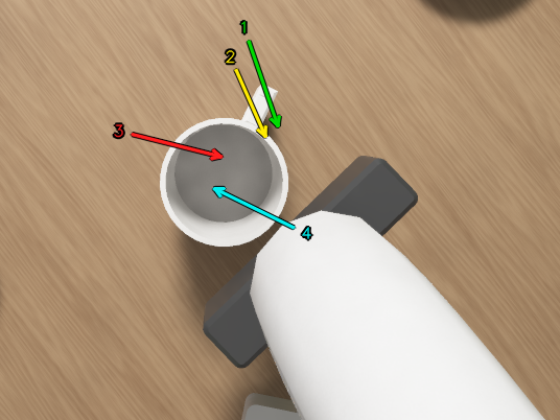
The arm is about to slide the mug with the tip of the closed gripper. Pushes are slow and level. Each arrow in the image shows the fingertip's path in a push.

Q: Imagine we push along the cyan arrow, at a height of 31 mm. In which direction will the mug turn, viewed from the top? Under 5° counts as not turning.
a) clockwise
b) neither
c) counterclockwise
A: a

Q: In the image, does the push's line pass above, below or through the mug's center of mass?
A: Below it

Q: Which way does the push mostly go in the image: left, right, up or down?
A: left
